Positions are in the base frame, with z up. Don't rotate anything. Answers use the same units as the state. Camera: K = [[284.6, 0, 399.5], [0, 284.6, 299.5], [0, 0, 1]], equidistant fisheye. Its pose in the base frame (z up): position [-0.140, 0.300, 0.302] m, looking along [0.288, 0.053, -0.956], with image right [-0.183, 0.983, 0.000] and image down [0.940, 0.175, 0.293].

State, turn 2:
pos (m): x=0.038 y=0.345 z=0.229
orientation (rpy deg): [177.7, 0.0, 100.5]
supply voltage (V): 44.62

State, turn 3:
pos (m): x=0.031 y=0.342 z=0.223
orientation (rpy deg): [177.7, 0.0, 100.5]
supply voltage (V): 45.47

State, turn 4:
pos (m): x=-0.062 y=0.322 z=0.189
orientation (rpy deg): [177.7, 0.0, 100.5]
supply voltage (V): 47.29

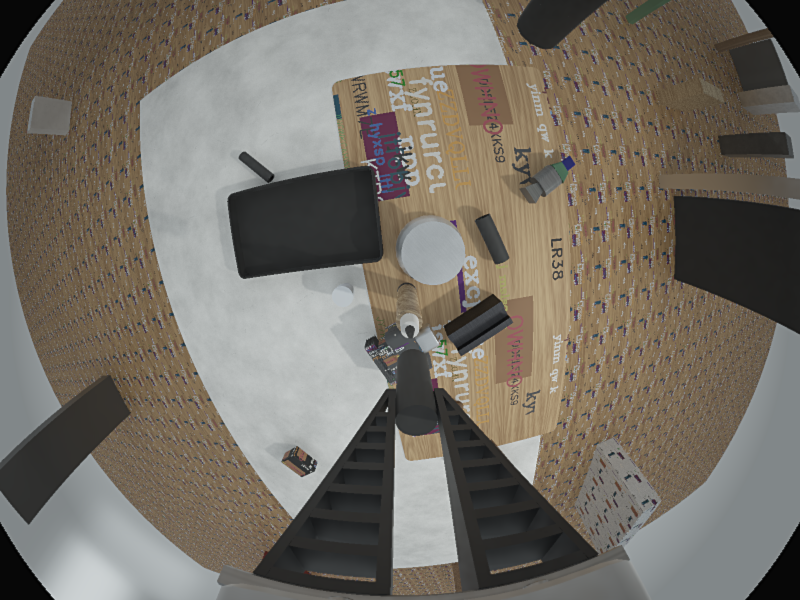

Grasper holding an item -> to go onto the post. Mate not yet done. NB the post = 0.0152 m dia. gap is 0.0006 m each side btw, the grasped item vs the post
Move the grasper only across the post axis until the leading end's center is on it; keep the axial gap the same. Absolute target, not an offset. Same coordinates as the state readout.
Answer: x=-0.062 y=0.322 z=0.189

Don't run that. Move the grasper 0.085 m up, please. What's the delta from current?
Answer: x=0.000 y=0.000 z=0.085

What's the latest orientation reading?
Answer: [177.7, 0.0, 100.5]
